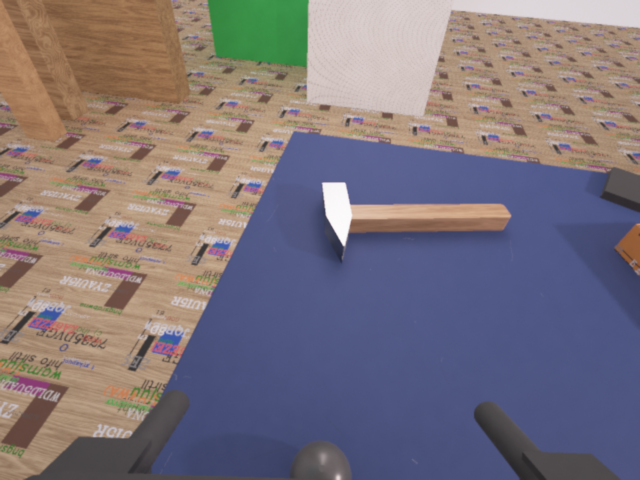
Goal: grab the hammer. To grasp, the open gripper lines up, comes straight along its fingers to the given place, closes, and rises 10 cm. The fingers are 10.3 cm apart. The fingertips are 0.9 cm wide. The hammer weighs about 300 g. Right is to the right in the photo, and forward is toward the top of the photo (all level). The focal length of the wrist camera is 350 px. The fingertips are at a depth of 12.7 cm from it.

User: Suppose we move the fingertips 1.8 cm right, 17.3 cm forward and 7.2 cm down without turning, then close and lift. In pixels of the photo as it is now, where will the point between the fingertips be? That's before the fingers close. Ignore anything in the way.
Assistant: [342, 229]

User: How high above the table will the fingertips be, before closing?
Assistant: 2.3 cm

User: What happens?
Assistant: It slips out of the fingers as they lift.
